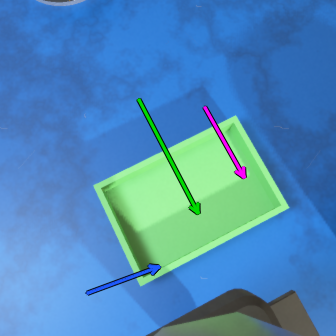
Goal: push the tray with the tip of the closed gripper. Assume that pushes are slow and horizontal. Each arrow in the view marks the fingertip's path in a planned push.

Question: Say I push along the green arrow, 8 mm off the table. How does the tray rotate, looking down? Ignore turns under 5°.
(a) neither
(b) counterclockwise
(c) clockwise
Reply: a
